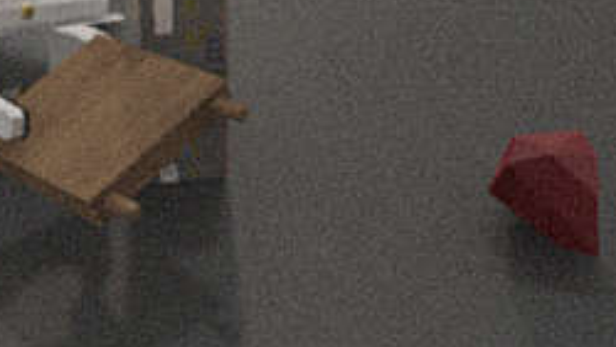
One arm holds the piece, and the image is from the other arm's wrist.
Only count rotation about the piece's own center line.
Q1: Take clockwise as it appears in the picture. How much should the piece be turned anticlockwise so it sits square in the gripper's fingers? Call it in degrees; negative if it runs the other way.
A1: -30
